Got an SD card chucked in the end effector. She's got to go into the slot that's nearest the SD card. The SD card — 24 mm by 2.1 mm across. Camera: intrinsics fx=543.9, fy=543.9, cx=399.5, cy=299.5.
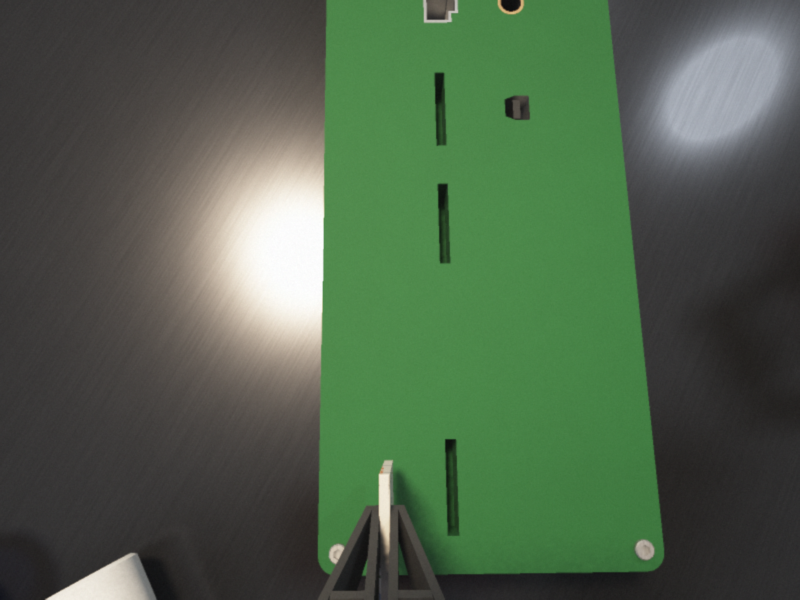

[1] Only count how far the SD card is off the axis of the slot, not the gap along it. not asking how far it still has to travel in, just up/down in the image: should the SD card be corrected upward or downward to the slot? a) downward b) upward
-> b
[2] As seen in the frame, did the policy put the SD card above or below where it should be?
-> Below
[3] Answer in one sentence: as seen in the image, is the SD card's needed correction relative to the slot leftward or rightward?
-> Its needed correction is rightward.
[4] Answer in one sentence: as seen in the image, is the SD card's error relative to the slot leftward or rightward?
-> Its error is leftward.
